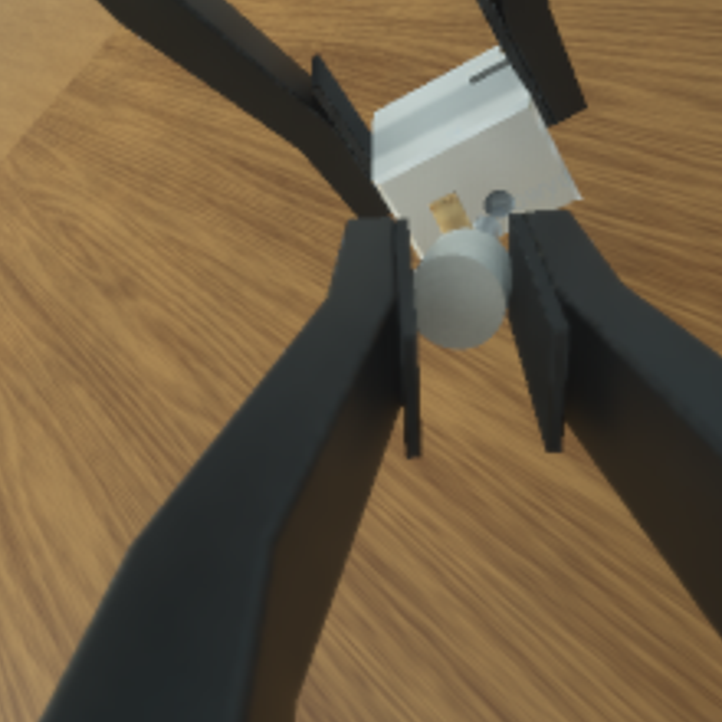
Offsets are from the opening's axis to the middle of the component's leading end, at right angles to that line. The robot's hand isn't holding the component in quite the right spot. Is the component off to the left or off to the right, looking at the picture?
It's off to the left.

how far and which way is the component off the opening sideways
4.0 mm left

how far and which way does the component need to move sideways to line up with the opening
4.0 mm right

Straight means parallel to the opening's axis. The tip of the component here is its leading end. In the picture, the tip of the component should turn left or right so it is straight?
left

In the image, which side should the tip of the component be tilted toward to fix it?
Left

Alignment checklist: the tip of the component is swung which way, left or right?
right

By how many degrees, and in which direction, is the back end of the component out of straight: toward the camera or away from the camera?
12.9°, toward the camera
